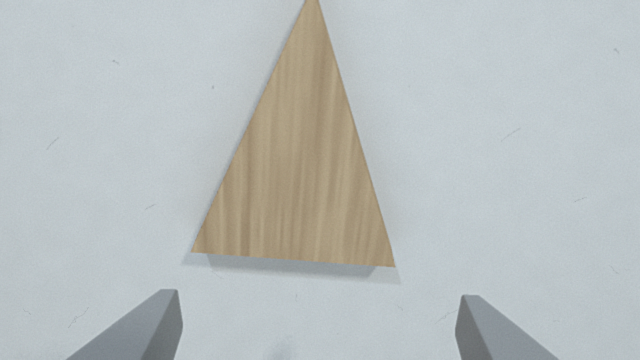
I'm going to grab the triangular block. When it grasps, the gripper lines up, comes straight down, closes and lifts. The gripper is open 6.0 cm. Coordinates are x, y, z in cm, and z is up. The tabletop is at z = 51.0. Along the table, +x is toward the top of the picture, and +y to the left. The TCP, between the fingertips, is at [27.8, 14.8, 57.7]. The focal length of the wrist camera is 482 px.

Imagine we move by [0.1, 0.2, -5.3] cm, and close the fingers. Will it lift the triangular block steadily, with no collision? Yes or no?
No

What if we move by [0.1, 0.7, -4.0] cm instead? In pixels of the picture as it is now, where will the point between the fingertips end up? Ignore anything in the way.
[295, 207]

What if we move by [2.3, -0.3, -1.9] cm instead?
[333, 174]

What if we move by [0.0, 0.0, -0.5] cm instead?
[317, 295]

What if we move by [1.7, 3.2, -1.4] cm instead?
[180, 209]

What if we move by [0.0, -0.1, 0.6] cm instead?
[322, 331]

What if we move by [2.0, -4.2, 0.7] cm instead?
[547, 256]

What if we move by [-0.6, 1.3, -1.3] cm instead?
[266, 290]
